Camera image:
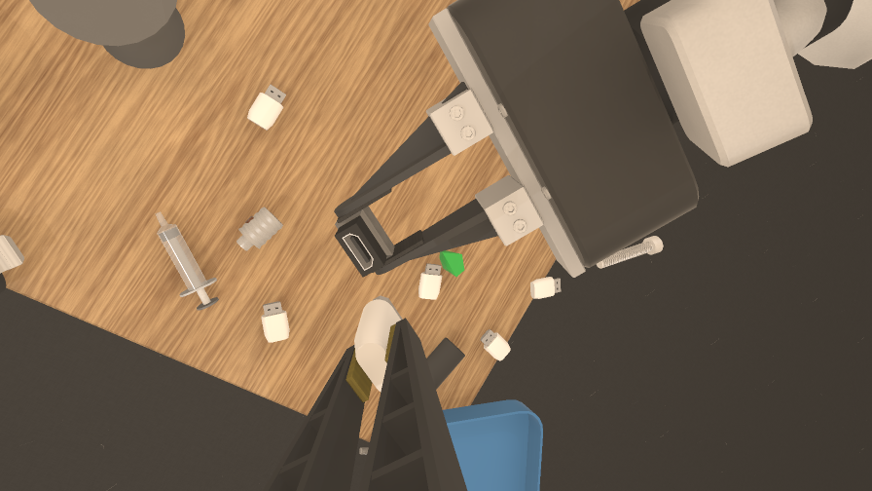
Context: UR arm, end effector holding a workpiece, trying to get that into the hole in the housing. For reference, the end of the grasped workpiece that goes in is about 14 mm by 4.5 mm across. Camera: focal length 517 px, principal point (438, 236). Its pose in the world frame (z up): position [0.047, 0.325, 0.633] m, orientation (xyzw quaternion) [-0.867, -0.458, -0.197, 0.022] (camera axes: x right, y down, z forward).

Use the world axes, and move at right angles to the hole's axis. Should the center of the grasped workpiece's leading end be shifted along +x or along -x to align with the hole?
-x
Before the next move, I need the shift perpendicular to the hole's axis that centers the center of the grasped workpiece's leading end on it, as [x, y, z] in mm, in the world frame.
[-15.8, -5.6, -3.1]
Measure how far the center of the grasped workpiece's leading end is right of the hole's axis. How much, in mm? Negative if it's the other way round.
16
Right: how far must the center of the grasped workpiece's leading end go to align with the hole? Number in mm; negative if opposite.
-16
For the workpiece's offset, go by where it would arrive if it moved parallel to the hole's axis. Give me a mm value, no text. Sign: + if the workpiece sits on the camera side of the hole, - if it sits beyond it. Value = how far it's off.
-6
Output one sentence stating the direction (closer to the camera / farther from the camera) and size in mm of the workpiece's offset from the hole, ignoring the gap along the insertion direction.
The workpiece is 6 mm farther from the camera.
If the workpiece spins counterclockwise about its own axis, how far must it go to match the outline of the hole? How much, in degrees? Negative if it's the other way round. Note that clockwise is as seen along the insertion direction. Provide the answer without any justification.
0
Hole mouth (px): (359, 250)
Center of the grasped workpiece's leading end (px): (390, 313)
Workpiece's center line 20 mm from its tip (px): (384, 345)
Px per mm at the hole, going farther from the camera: 2.5
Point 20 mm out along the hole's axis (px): (350, 272)
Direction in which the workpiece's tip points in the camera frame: [0.00, -0.32, 0.95]
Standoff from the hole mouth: 28 mm
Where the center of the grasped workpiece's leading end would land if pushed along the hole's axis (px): (397, 277)
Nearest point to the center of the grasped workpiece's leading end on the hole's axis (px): (346, 283)
